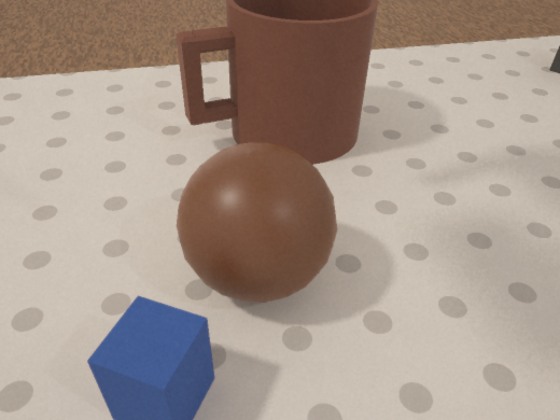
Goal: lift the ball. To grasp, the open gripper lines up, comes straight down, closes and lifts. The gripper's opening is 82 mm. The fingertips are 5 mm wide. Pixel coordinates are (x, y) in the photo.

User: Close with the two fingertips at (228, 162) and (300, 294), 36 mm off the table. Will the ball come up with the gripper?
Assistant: Yes.
